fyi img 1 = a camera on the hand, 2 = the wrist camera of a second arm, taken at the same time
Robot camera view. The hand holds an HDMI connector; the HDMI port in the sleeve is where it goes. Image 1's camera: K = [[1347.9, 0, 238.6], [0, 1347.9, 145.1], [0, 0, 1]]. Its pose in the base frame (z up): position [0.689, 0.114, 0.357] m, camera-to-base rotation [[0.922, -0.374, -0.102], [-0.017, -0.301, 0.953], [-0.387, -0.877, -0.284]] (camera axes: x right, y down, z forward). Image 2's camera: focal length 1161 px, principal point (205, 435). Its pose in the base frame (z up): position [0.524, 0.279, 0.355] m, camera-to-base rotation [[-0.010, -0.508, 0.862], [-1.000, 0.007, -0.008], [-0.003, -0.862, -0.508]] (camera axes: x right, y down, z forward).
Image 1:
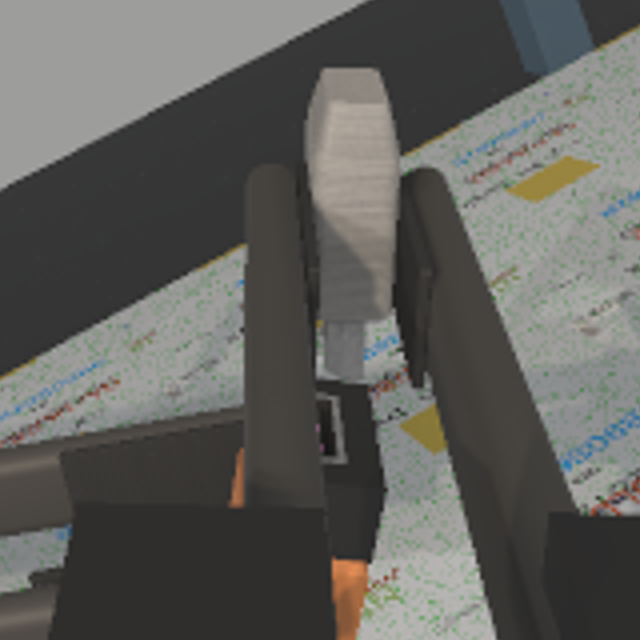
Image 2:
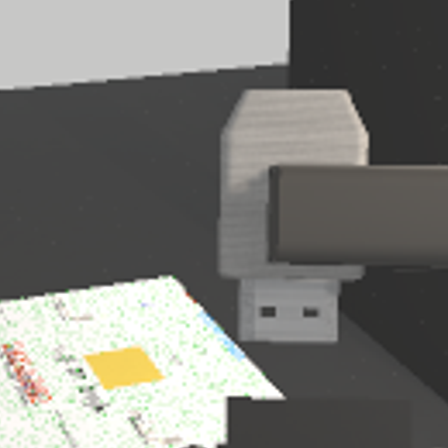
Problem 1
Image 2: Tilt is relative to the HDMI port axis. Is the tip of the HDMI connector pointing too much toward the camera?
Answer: No
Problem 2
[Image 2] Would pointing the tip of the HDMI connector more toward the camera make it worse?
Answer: No
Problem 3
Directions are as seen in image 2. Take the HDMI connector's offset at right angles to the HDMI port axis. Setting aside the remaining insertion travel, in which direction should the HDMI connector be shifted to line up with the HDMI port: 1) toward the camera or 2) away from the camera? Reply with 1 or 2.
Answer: 1
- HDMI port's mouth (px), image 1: (315, 425)
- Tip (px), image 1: (340, 353)
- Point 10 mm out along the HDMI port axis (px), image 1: (328, 353)
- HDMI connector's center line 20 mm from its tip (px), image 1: (348, 203)
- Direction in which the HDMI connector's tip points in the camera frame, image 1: [-0.02, 0.95, 0.33]
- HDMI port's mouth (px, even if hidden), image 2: (314, 400)
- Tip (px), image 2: (287, 341)
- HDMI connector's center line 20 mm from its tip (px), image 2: (291, 200)
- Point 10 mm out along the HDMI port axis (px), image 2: (315, 329)
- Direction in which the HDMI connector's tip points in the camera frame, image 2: [-0.02, 0.99, 0.11]
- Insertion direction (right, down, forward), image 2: [-0.01, 1.00, -0.01]
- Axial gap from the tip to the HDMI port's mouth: 8.4 mm
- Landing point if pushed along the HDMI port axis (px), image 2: (287, 400)
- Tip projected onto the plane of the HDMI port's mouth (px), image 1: (329, 412)
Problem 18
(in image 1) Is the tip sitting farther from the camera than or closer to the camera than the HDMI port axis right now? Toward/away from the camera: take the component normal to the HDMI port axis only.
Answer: Farther
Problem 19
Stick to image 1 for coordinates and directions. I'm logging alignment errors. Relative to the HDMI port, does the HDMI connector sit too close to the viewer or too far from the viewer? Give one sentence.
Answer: It sits too far from the viewer.
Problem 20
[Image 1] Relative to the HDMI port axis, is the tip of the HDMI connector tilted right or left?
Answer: Right
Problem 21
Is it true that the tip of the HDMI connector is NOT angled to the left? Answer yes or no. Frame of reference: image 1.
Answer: yes
